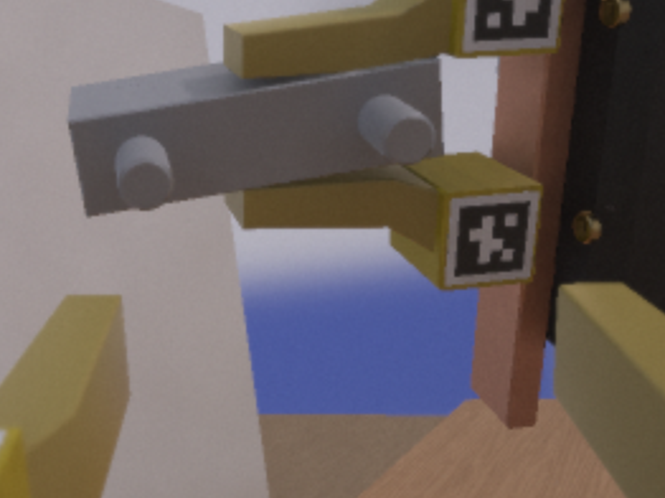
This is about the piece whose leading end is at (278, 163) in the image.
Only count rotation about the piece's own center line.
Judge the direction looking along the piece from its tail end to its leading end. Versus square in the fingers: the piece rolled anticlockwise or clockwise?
Clockwise
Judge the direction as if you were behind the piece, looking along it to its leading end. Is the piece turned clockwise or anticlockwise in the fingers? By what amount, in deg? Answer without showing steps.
7° clockwise
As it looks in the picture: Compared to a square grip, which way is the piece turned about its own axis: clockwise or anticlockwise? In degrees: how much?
7° anticlockwise
